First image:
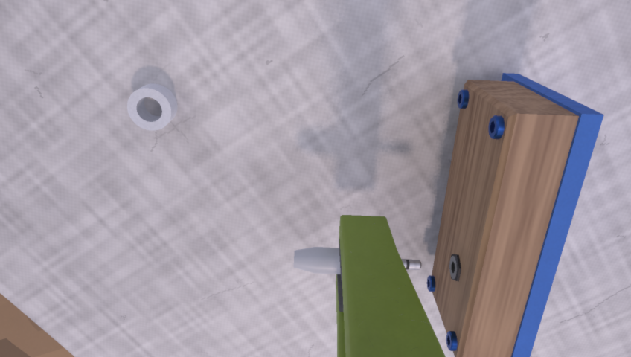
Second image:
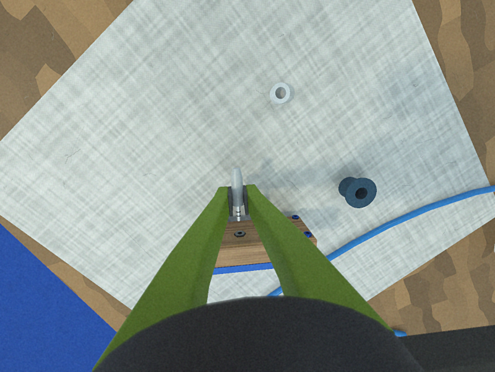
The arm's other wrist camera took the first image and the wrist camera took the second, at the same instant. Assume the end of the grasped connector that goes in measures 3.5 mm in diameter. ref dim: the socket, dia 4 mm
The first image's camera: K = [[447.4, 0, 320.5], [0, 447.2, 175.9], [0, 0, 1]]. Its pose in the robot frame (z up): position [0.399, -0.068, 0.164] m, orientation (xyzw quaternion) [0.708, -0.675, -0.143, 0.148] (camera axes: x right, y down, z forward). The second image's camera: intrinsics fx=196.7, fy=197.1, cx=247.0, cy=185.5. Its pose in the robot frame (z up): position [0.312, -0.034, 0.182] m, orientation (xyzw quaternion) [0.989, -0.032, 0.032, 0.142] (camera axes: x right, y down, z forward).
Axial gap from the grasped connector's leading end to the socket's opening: 11 mm
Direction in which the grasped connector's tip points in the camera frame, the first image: [1.00, 0.06, 0.04]
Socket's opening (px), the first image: (453, 267)
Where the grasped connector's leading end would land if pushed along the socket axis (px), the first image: (452, 266)
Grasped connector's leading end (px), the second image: (238, 220)
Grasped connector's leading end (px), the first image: (420, 264)
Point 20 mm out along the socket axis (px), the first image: (394, 265)
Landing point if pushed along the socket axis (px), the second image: (239, 232)
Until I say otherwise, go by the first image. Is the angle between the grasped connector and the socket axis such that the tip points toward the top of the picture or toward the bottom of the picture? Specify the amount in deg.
0.6° down
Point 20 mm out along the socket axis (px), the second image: (238, 210)
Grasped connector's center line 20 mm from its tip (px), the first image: (362, 262)
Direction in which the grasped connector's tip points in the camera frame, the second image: [0.03, 0.95, 0.30]
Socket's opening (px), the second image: (239, 233)
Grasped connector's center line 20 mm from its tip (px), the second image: (237, 197)
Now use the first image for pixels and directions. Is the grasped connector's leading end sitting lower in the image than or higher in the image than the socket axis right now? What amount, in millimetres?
0 mm
